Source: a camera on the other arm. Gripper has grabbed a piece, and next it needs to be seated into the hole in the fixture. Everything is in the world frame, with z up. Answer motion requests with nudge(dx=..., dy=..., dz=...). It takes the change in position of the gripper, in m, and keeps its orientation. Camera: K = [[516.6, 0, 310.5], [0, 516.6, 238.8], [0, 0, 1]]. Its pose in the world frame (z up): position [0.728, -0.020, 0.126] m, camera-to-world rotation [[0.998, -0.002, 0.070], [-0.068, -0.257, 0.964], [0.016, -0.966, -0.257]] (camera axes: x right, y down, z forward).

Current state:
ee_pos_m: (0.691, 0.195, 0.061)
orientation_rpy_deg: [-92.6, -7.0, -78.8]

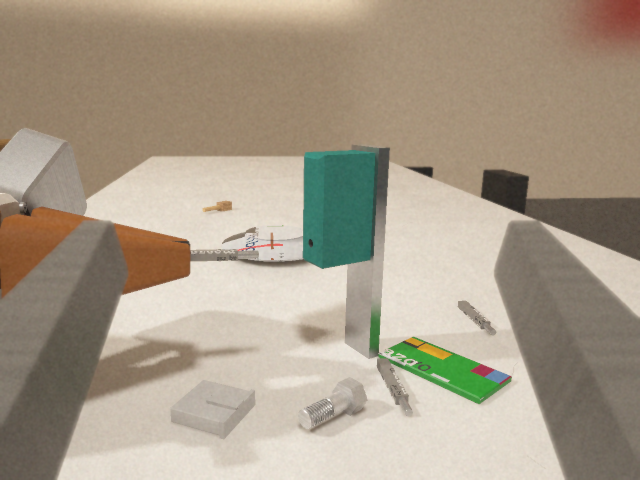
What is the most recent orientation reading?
[-92.6, -7.0, -78.8]

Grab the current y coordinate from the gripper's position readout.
0.195

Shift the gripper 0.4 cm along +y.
nudge(dx=0.000, dy=0.004, dz=0.000)

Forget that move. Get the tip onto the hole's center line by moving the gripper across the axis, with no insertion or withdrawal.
nudge(dx=0.001, dy=-0.003, dz=0.003)
